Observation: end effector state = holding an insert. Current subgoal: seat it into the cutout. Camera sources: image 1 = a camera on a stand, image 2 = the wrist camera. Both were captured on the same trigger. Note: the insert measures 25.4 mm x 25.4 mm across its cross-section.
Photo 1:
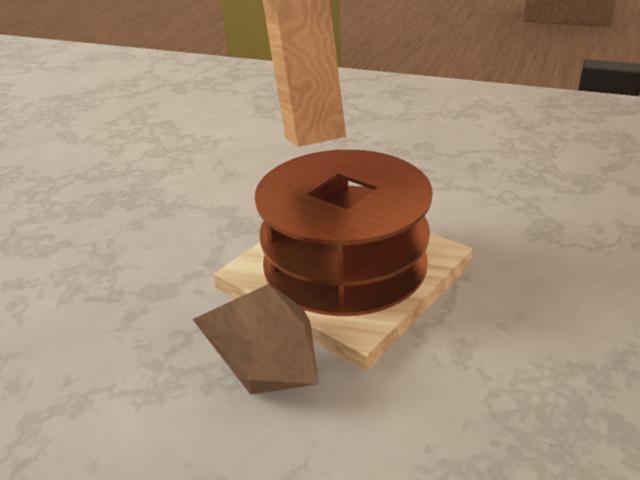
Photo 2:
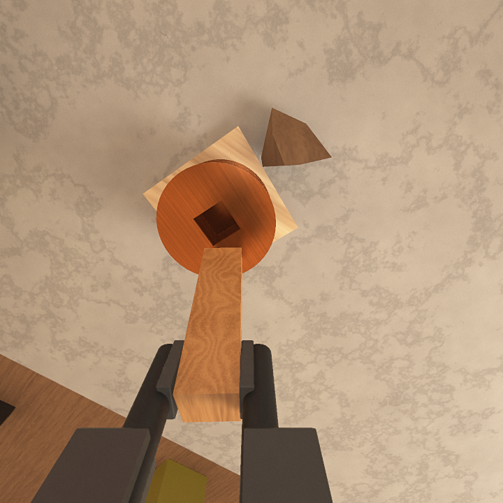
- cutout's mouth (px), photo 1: (342, 190)
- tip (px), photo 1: (315, 137)
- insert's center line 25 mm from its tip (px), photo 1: (307, 88)
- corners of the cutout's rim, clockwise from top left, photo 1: (306, 193), (337, 173), (377, 187), (347, 209)
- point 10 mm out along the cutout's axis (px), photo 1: (342, 173)
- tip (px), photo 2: (224, 262)
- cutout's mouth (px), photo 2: (217, 224)
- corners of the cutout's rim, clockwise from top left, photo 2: (193, 218), (221, 200), (240, 229), (213, 246)
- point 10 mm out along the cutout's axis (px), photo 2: (215, 227)
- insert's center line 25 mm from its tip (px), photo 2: (221, 287)
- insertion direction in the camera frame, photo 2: [0.00, -0.38, 0.93]
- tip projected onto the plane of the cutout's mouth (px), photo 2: (226, 251)
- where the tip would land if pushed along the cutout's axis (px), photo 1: (316, 173)

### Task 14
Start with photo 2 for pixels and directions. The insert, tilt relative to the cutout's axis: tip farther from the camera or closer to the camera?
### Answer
closer

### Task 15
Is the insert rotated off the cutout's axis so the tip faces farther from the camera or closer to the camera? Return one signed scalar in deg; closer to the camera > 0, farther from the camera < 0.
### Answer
13

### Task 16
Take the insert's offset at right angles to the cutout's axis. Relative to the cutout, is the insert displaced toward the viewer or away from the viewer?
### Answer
Away from the viewer

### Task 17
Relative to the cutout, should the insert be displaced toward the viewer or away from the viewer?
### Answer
Toward the viewer

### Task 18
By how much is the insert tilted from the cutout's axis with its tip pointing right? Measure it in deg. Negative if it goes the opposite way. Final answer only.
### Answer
-5

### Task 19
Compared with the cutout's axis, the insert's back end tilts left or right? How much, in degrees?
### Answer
5° right

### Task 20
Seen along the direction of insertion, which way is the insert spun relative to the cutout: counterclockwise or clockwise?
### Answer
It's spun clockwise.

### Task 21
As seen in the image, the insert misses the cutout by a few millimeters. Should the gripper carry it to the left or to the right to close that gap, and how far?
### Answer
To the left, 13.1 mm

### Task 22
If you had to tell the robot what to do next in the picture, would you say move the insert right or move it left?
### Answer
I'd say move it left.
